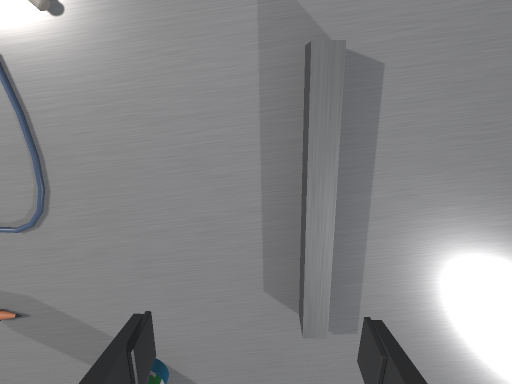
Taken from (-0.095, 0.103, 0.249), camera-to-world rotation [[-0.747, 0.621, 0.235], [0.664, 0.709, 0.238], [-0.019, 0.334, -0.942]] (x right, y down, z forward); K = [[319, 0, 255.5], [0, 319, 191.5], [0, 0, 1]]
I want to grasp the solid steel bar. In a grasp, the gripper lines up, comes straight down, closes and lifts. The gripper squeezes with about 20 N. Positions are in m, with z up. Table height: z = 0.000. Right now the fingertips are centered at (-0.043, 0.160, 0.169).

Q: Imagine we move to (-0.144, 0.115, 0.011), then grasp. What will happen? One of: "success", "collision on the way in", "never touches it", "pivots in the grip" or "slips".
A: pivots in the grip

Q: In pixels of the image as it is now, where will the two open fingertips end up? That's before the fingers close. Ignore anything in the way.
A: (280, 39) and (377, 40)

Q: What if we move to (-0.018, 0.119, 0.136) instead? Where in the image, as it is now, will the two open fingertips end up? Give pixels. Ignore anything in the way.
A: (64, 242) and (226, 246)

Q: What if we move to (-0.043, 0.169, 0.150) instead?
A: (188, 311) and (360, 315)

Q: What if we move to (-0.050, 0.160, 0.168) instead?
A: (170, 319) and (378, 324)

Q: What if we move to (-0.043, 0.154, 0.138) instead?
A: (167, 266) and (328, 270)

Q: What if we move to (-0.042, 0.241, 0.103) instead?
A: (295, 334) and (409, 337)

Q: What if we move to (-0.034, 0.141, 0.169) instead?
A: (89, 312) and (300, 318)

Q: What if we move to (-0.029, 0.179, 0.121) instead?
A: (195, 297) and (330, 301)
